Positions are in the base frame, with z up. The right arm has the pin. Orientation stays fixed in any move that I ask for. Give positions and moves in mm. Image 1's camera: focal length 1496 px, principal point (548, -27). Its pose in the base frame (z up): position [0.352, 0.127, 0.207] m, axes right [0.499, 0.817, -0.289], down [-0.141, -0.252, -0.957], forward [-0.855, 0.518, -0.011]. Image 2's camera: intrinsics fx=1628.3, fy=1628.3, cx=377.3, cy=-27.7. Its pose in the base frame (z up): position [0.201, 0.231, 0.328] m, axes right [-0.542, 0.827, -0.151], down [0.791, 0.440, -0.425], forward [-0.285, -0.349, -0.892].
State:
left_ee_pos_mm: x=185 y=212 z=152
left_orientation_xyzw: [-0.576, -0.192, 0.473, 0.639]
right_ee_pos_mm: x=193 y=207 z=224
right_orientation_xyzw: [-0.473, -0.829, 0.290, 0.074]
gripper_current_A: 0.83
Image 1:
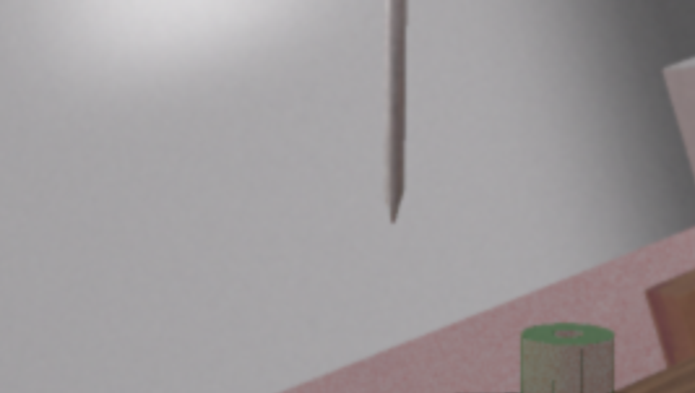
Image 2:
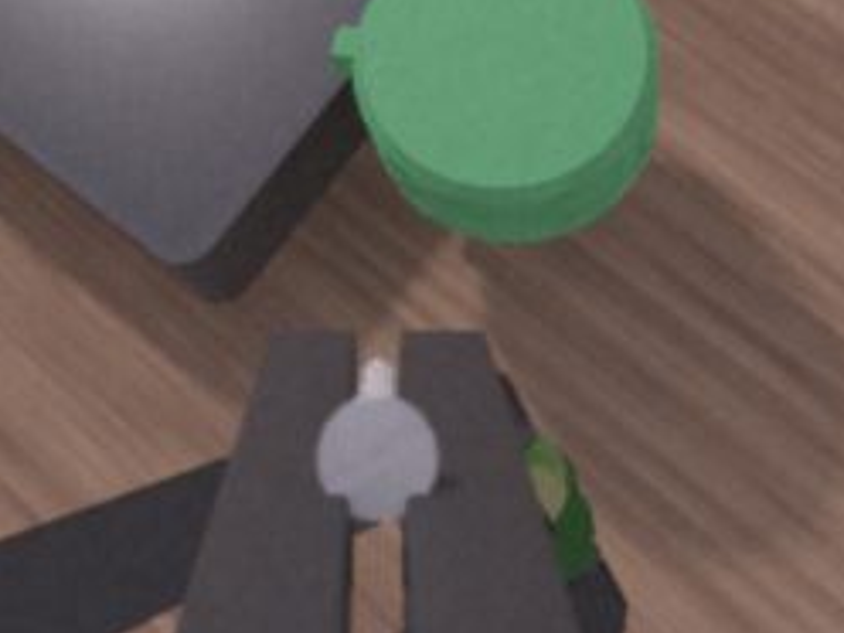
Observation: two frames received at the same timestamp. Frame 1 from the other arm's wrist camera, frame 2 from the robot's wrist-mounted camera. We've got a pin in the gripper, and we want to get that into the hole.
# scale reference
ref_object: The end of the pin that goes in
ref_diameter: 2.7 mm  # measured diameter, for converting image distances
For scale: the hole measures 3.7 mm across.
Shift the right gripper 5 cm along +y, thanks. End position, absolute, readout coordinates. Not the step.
x=193 y=257 z=224
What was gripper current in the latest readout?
0.83 A
